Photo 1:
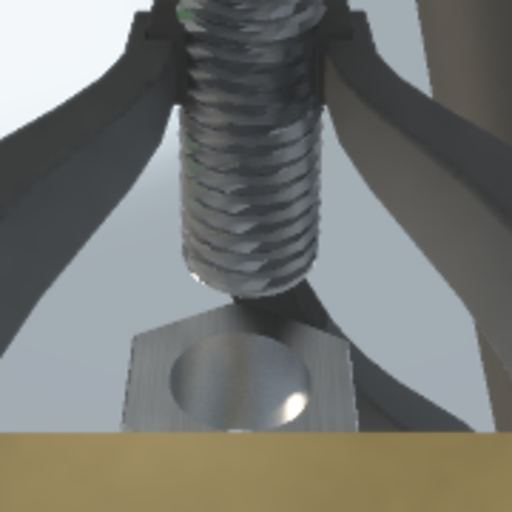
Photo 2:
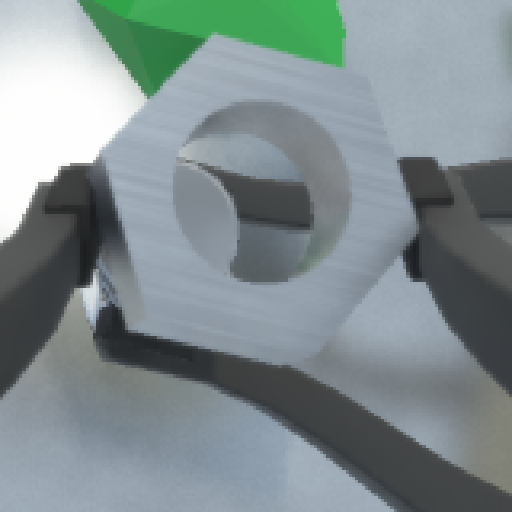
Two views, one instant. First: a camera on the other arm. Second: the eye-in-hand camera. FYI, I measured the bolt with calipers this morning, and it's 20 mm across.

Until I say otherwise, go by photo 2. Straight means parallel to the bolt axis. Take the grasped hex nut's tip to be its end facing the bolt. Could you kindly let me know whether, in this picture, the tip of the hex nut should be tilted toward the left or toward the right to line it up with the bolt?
The tip should be tilted toward the right.

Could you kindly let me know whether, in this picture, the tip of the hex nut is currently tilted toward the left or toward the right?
The tip is tilted toward the left.

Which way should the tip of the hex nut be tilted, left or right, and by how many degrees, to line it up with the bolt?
Right, 7 degrees

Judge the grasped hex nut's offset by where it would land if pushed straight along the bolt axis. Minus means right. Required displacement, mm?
8 mm

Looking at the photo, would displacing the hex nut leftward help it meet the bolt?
Yes

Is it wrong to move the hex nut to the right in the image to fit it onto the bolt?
Yes
